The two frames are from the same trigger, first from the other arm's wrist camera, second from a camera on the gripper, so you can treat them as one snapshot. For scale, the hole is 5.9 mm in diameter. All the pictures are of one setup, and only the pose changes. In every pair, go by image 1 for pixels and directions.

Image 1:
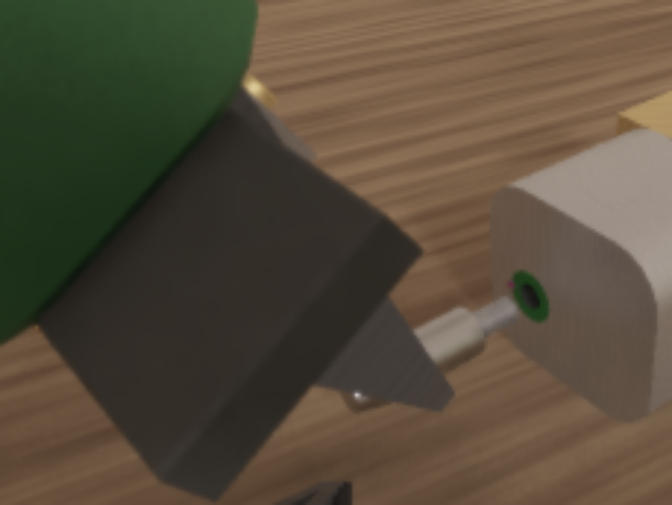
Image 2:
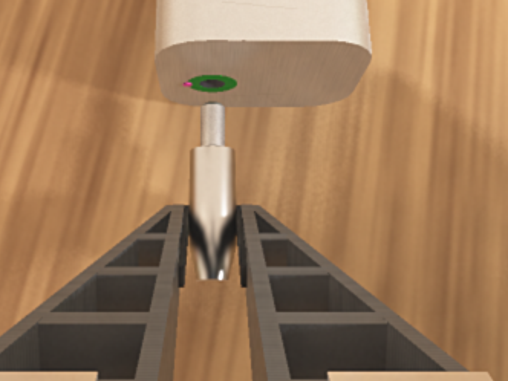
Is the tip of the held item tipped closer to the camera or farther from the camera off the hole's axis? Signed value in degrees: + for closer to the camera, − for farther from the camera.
0

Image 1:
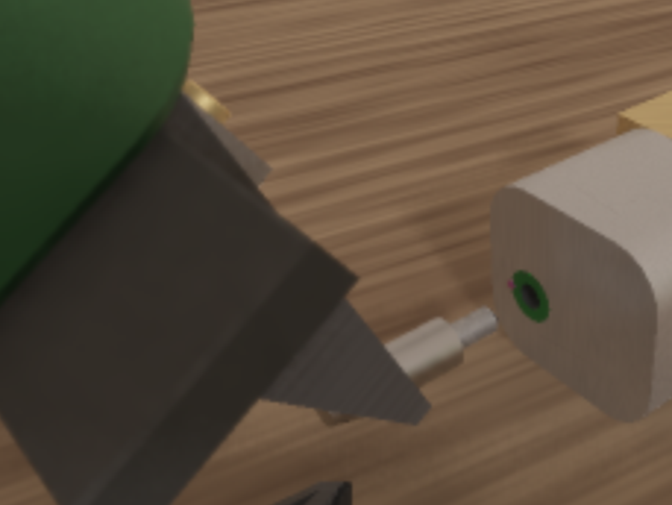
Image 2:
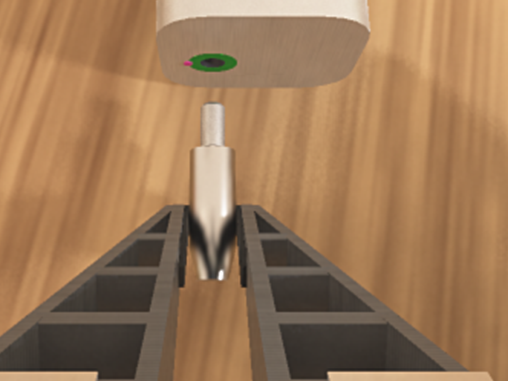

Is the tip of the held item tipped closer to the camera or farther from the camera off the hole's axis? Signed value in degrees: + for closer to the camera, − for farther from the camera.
0

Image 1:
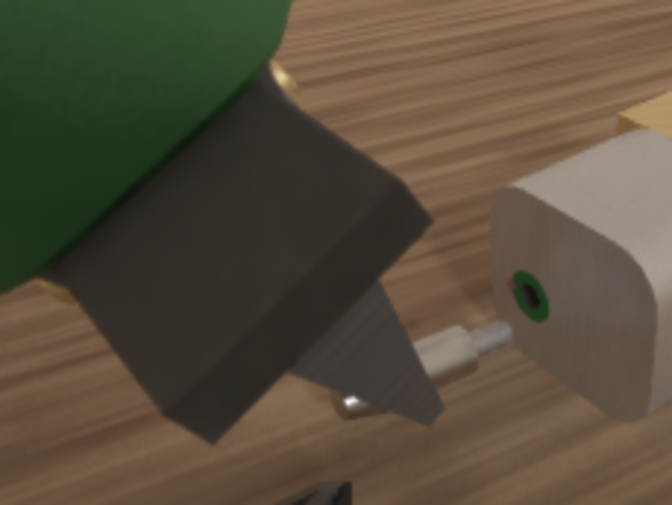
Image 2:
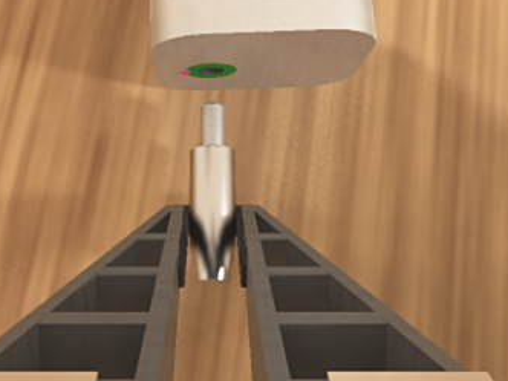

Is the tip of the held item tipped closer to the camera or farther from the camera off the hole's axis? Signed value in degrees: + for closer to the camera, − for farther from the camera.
-2

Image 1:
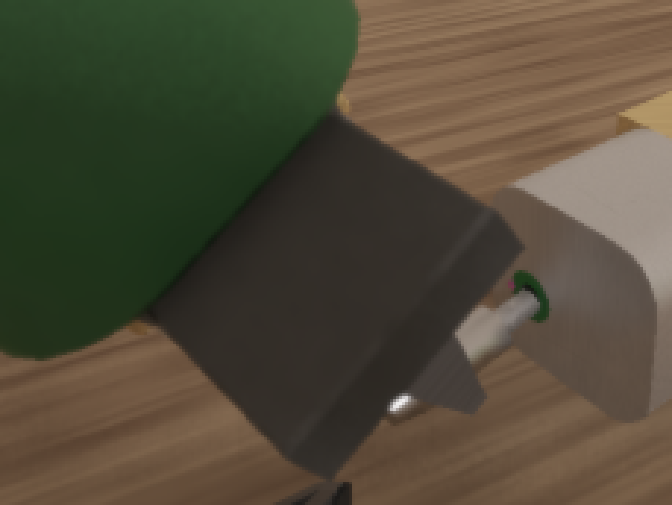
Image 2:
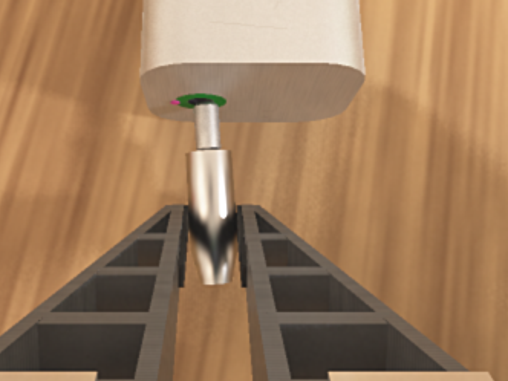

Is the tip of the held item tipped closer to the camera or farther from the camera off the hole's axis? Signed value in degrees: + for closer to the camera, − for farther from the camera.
3

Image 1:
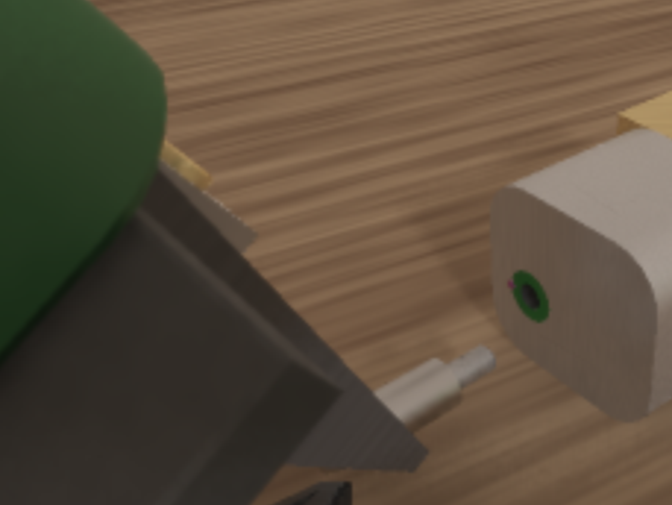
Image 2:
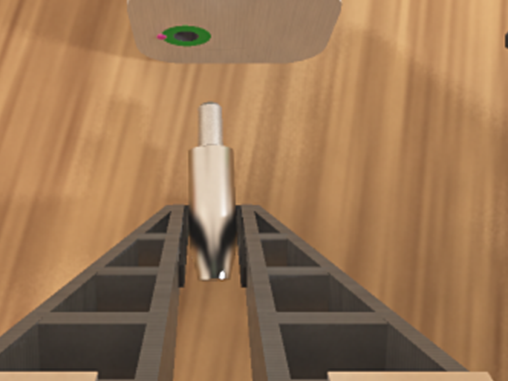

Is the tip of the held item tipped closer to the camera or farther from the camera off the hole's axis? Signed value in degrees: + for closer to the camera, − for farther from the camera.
-2
